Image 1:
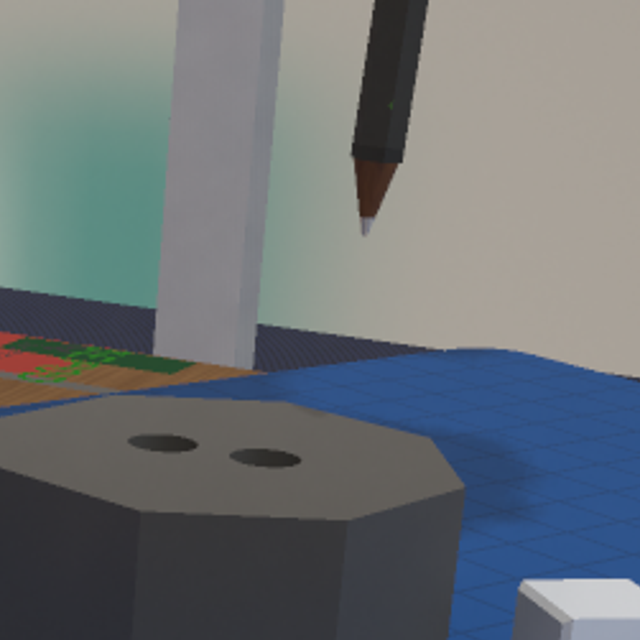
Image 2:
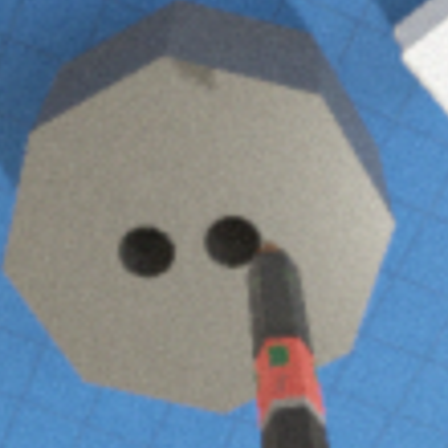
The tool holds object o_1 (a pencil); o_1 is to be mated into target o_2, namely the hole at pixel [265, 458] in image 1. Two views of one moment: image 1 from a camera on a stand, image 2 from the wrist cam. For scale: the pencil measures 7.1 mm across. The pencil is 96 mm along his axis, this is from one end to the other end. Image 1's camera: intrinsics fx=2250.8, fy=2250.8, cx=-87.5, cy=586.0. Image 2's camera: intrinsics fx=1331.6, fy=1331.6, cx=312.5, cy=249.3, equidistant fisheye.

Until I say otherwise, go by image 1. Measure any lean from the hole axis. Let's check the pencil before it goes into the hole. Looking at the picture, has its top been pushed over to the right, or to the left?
Right
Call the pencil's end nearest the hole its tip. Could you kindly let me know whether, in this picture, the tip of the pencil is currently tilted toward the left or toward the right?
The tip is tilted toward the left.
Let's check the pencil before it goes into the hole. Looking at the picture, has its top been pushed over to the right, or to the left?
Right
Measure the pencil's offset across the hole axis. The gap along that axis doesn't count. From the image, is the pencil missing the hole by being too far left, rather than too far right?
No
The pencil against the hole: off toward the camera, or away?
away
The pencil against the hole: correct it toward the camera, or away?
toward the camera
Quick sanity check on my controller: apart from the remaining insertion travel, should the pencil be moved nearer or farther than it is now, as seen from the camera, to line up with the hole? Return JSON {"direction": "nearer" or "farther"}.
{"direction": "nearer"}
